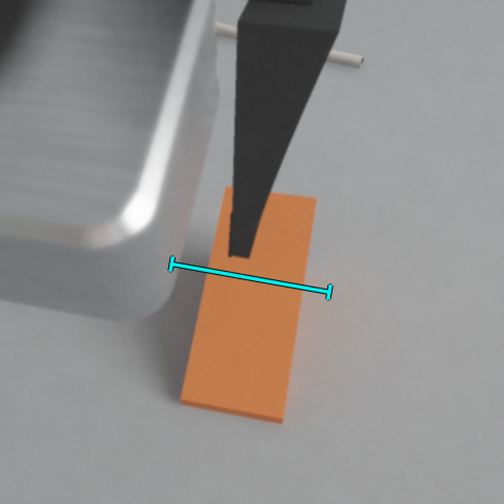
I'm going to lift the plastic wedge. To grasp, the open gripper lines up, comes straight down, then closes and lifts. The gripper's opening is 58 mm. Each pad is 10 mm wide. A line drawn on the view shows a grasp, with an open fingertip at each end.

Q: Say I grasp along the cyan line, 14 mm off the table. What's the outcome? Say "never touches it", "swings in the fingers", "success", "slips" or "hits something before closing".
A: success
